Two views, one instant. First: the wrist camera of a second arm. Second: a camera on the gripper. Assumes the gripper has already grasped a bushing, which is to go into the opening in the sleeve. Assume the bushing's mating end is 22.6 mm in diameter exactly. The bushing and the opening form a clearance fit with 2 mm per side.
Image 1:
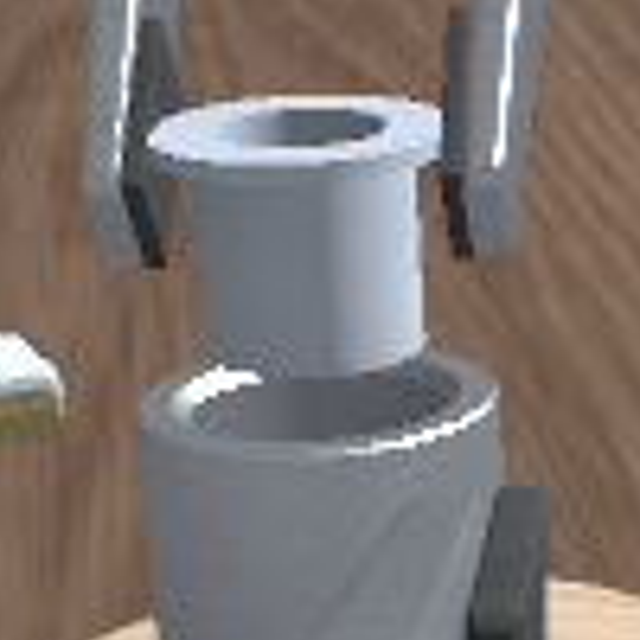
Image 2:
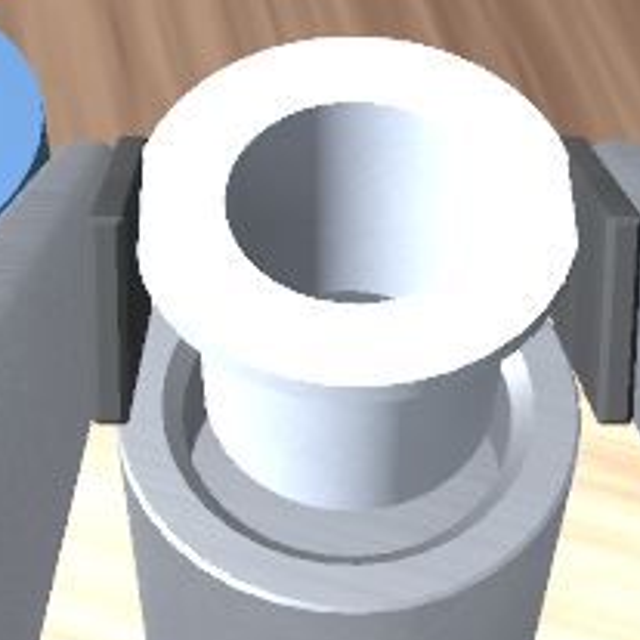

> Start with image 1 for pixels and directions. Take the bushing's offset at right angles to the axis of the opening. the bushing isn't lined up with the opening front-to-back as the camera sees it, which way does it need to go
forward, toward the camera
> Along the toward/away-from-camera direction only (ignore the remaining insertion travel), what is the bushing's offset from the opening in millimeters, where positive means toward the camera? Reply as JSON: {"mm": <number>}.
{"mm": -1.7}
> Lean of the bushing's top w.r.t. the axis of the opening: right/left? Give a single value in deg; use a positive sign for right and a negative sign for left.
+1
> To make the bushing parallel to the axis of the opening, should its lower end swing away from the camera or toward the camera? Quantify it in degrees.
0°
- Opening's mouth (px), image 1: x=316, y=395
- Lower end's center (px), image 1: x=314, y=345
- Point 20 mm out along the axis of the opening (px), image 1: x=300, y=205
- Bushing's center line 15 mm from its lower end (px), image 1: x=304, y=202
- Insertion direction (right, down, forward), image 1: [0.03, 0.92, 0.39]
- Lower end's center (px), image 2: x=349, y=383
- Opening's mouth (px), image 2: x=347, y=398
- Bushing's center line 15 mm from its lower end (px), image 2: x=353, y=266
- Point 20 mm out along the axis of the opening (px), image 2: x=354, y=245
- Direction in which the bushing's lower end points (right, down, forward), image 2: [0.02, 0.62, 0.79]
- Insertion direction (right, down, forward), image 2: [0.01, 0.62, 0.79]
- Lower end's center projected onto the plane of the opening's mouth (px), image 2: x=348, y=416
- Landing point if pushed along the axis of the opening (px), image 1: x=318, y=390
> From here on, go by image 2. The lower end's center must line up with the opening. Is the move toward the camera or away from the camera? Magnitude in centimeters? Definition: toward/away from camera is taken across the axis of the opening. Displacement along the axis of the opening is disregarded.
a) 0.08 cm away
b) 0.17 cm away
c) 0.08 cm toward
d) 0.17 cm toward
b
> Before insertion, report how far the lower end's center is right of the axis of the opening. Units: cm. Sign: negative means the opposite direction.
+0.01
